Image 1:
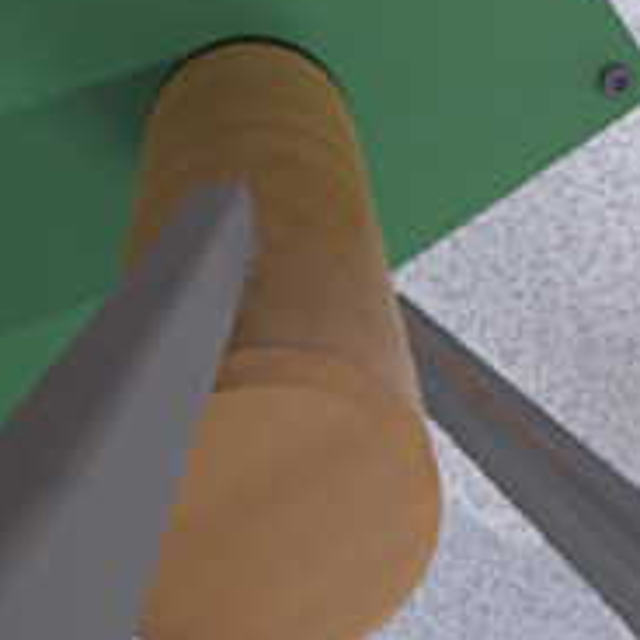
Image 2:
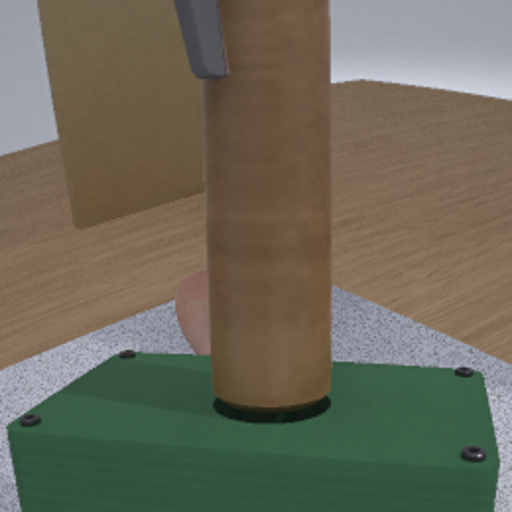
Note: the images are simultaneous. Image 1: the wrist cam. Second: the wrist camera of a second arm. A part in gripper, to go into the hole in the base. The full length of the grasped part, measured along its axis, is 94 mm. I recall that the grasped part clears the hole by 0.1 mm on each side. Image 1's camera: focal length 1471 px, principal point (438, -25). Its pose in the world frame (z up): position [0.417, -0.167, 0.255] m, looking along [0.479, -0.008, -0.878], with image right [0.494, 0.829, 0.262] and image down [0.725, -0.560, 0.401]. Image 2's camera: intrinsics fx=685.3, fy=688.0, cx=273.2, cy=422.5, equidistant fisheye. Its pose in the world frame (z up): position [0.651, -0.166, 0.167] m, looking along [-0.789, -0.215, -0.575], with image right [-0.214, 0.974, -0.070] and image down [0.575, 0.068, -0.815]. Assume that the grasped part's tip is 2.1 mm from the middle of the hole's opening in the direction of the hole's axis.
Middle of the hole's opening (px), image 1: (250, 133)
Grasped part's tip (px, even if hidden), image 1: (250, 138)
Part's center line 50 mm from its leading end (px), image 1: (255, 289)
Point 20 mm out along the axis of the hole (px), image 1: (252, 183)
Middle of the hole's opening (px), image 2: (271, 402)
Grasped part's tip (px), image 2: (271, 394)
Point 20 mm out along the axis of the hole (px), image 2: (270, 321)
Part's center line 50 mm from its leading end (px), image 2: (268, 181)
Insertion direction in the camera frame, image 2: [0.02, 0.93, 0.37]
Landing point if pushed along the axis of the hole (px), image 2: (271, 402)
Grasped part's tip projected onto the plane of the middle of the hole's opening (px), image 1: (250, 133)
